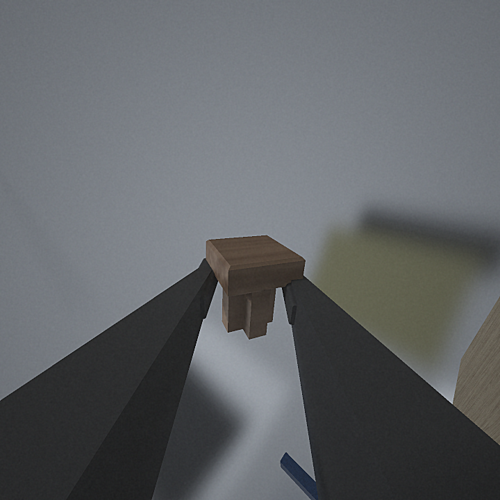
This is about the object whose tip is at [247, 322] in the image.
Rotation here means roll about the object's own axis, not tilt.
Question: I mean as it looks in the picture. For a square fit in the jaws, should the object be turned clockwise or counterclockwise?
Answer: clockwise
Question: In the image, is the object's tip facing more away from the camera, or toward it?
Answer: away
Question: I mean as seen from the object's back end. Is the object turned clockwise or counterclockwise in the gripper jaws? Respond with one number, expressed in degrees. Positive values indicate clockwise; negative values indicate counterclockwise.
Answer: -25
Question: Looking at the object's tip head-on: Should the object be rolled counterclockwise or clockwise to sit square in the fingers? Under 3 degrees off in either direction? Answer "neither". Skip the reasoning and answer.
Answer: counterclockwise
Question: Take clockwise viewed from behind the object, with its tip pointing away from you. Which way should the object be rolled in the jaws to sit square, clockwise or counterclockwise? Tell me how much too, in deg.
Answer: 25 degrees clockwise
